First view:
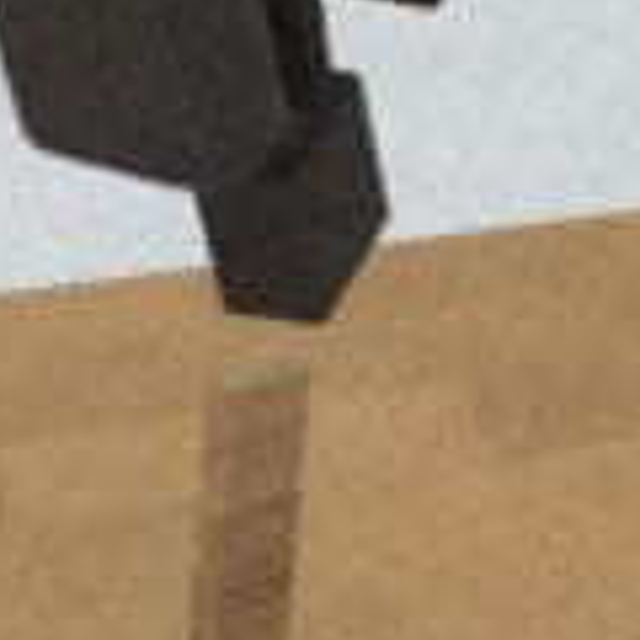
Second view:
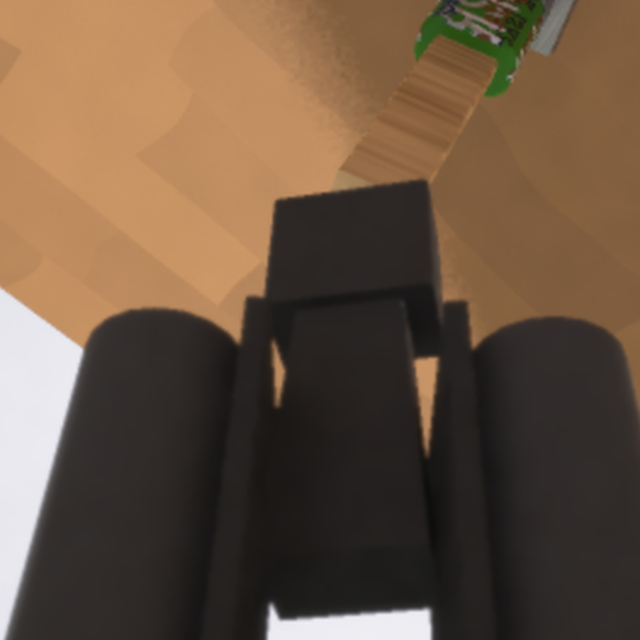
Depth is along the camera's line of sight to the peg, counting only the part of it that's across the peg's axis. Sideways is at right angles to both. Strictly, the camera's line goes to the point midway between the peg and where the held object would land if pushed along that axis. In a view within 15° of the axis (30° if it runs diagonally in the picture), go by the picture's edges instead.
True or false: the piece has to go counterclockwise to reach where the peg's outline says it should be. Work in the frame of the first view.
False.
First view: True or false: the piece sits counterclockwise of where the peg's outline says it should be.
True.
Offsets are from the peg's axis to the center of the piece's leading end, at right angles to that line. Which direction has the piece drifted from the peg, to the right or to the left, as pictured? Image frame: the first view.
It has drifted to the right.
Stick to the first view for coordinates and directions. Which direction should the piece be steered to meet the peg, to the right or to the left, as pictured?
It should be steered to the left.
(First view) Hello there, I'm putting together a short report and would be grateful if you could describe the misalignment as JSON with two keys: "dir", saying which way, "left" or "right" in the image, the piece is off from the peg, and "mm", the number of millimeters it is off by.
{"dir": "right", "mm": 3.5}
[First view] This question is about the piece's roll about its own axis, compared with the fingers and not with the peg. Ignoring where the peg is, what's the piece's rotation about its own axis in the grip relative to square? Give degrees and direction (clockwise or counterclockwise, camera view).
11.4° counterclockwise
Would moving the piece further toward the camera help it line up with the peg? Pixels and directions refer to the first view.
No
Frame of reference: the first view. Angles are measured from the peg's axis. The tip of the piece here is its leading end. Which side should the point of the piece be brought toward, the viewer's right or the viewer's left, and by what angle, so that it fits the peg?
The viewer's left, 14.9°
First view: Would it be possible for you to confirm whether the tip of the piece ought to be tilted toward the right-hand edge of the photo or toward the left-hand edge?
It ought to be tilted toward the left-hand edge.
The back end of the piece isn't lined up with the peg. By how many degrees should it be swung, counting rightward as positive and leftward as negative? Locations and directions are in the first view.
+14.9°
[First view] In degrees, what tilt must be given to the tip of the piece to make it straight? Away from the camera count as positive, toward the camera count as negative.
-13.8°
